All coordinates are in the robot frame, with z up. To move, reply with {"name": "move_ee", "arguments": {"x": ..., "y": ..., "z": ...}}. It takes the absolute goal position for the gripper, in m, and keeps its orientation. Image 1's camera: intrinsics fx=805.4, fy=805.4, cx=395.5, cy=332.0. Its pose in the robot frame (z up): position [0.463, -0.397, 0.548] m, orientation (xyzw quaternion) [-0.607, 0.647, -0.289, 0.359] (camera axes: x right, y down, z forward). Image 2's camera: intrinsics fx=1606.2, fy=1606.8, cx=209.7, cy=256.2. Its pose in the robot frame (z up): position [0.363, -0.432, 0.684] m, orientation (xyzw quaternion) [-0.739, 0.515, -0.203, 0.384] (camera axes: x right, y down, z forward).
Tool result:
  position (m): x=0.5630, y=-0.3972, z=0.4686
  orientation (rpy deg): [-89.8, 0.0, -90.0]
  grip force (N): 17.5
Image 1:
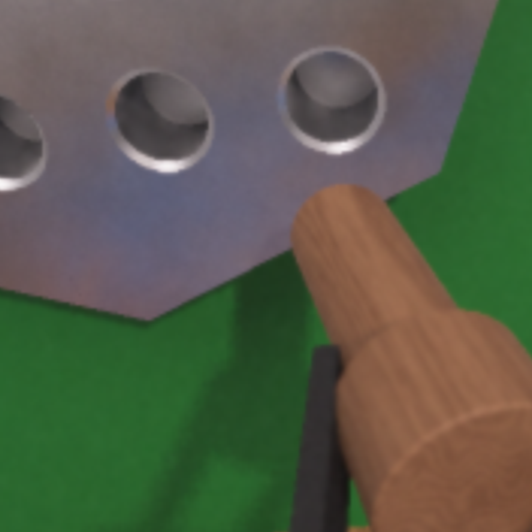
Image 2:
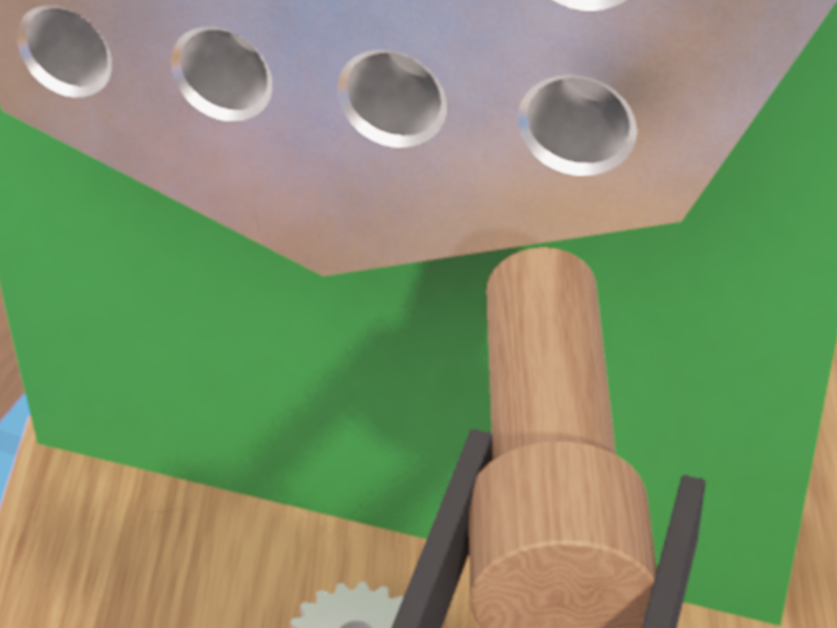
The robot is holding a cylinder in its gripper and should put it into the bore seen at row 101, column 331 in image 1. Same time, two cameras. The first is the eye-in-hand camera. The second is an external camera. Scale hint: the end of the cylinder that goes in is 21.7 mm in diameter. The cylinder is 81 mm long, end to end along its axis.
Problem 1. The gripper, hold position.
{"name": "move_ee", "arguments": {"x": 0.5630, "y": -0.3972, "z": 0.4686}}

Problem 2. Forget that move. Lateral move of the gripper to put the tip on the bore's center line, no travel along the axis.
{"name": "move_ee", "arguments": {"x": 0.5630, "y": -0.3951, "z": 0.4838}}
